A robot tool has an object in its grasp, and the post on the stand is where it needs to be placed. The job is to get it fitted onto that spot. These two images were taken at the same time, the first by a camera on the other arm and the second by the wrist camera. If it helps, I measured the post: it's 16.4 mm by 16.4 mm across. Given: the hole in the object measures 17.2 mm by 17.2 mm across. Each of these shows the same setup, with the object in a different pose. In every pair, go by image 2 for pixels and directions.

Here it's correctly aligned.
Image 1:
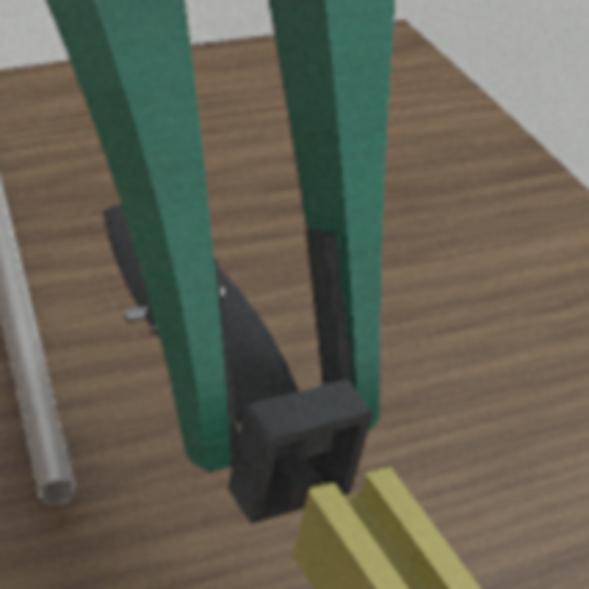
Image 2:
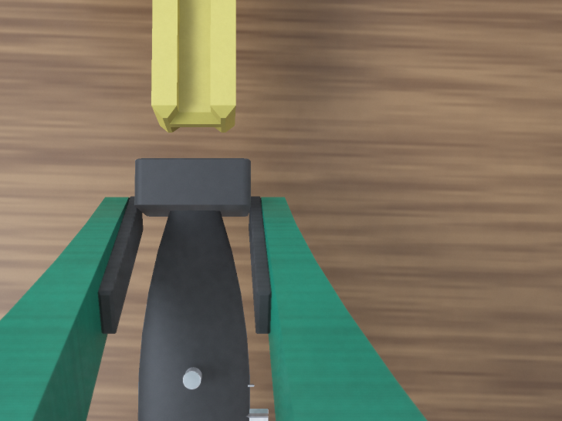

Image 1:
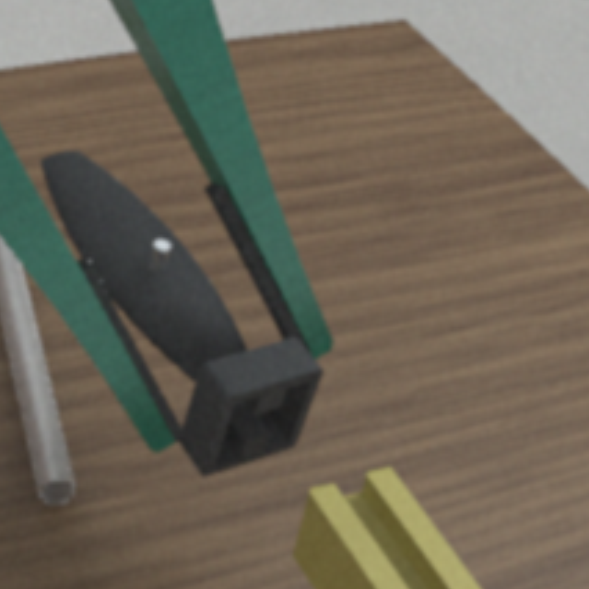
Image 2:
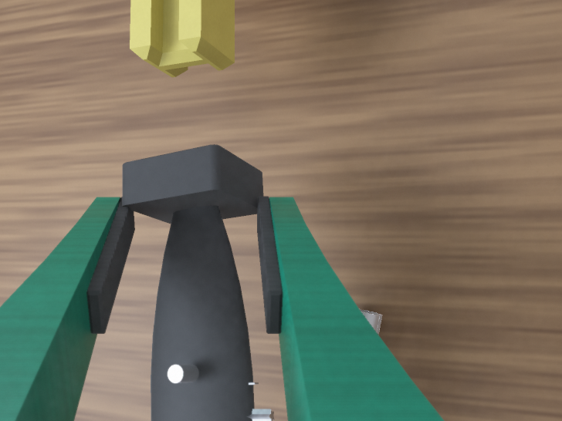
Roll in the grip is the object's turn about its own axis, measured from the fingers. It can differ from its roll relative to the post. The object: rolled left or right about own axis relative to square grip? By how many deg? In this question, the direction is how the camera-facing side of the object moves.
left, 27°

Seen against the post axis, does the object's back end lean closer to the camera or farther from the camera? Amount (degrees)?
closer, 7°

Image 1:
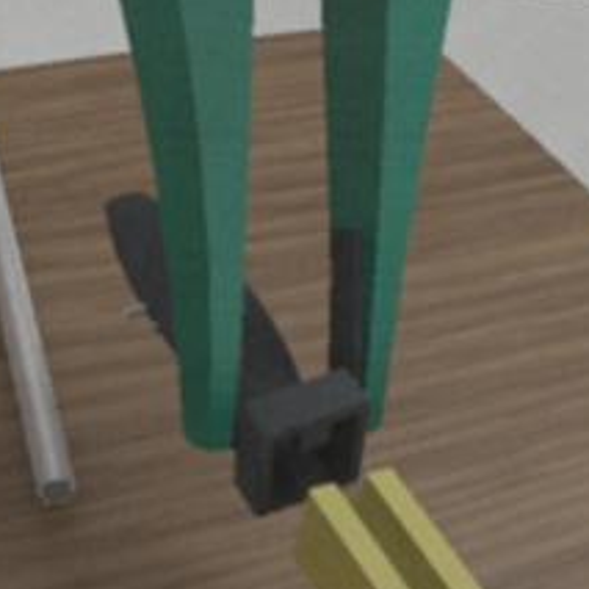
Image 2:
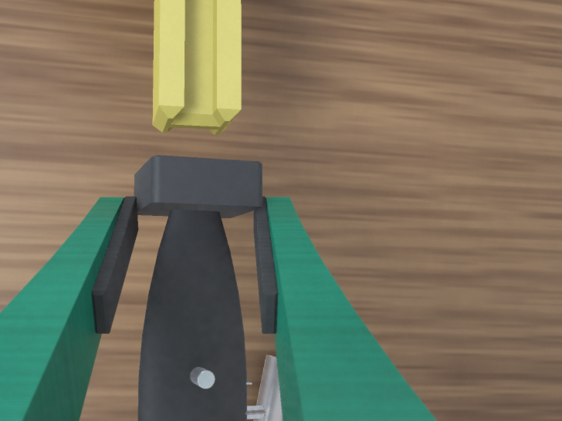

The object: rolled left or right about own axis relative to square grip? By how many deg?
right, 17°

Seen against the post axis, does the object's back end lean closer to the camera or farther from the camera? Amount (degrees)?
0°

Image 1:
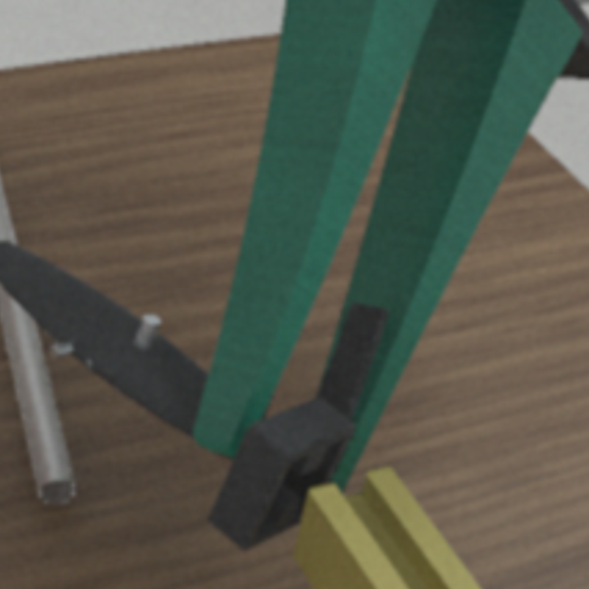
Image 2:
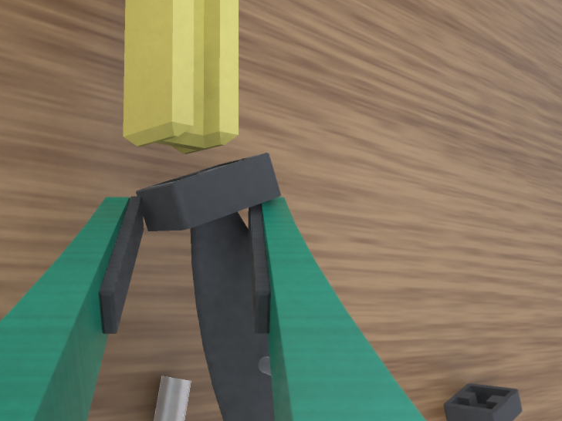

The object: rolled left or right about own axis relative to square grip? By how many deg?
right, 27°

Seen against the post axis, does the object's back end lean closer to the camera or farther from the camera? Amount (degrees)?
farther, 11°
